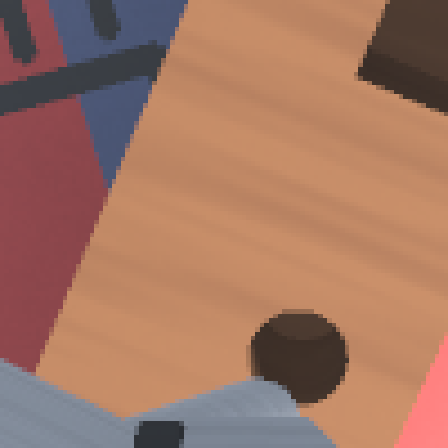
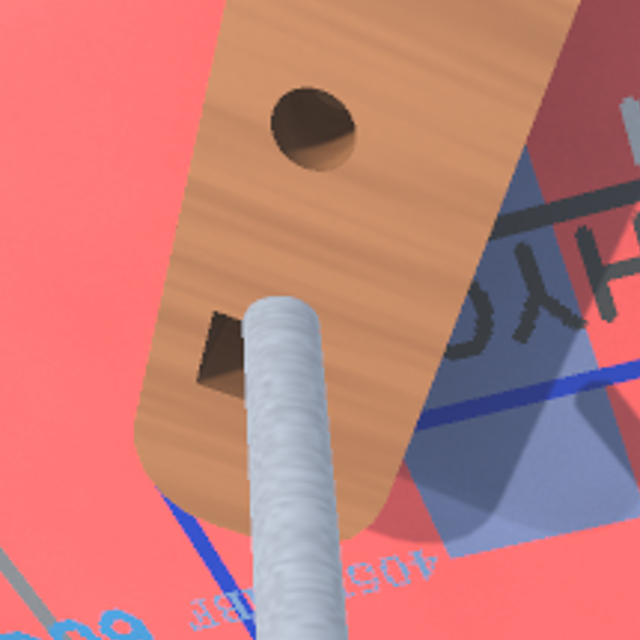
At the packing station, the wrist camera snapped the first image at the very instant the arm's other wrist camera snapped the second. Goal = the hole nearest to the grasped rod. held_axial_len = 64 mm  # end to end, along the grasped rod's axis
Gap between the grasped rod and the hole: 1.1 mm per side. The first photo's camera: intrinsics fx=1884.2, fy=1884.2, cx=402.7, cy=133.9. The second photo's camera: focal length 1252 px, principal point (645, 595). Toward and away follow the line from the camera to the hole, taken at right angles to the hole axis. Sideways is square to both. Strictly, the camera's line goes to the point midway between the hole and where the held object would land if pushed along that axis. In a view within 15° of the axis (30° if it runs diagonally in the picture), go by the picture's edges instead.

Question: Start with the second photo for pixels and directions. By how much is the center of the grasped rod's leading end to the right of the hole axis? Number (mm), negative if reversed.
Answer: 5

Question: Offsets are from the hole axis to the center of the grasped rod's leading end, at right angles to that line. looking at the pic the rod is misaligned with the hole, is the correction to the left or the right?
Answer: to the left

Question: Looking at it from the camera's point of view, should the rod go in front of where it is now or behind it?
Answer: front

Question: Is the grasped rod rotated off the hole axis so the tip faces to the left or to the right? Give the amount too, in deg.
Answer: 17° left

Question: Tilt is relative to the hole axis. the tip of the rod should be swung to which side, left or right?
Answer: right

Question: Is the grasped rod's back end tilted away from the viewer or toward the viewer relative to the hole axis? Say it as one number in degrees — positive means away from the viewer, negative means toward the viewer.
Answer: 7

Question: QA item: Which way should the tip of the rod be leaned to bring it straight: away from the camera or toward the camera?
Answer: The tip should be leaned 7° away from the camera.
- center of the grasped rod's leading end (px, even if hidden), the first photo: (257, 424)
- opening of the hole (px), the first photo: (298, 358)
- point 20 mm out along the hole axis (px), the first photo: (291, 441)
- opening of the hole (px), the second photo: (313, 130)
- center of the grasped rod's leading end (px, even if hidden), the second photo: (281, 321)
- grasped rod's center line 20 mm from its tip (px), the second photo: (292, 492)
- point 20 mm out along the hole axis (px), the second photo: (273, 209)
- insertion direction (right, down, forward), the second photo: [-0.02, -0.65, 0.76]
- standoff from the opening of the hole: 31 mm
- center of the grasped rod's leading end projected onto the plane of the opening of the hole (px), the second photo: (340, 182)
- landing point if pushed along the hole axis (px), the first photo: (274, 297)

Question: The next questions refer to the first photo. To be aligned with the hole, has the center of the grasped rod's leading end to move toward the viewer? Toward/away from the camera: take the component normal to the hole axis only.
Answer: no

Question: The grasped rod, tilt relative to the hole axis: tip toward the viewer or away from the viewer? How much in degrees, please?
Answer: Unclear from this view: probably between 8° toward and 20° away. A closer look or another angle would help.
